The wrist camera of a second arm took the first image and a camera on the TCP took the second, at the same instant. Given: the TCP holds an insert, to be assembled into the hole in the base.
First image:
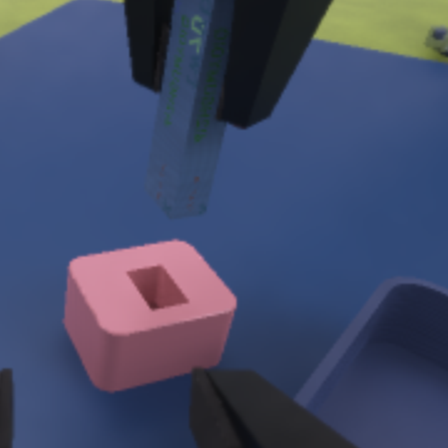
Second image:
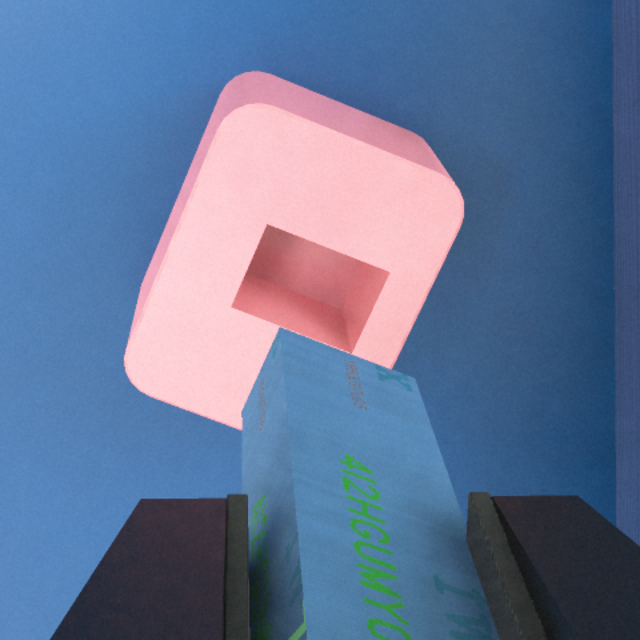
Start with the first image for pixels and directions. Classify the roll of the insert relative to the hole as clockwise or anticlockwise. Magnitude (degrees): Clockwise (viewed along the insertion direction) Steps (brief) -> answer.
Across its tip, its midline runs from (156, 204) to (190, 198)
Matched to the hole, that would run from (156, 204) to (190, 198)
So it's rolled about 0°
Final answer: 0 deg

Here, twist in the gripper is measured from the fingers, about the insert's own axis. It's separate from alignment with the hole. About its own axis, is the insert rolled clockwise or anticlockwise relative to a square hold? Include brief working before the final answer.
Across its tip, its midline runs from (156, 204) to (190, 198)
Square in the fingers, that would run from (161, 207) to (185, 195)
So it's rolled about 23° clockwise
Final answer: Clockwise

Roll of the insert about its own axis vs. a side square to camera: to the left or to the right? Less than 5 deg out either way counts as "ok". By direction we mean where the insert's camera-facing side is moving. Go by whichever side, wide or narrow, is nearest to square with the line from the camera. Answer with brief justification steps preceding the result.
Across its tip, its midline runs from (156, 204) to (190, 198)
Square to the camera, that would run from (154, 197) to (193, 205)
So it's rolled about 35° to the right
Final answer: Right
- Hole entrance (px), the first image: (156, 286)
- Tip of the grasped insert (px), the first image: (173, 201)
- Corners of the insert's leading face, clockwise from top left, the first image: (144, 189), (176, 184), (205, 214), (170, 220)
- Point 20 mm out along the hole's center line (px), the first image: (169, 222)
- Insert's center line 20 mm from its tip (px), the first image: (189, 122)
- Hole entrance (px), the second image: (310, 289)
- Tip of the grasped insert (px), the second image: (328, 394)
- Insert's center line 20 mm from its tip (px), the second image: (349, 522)
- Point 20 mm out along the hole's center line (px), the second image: (323, 367)
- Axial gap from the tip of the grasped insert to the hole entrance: 25.8 mm
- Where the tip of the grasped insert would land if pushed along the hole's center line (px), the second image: (310, 288)
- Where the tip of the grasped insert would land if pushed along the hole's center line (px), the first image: (157, 286)
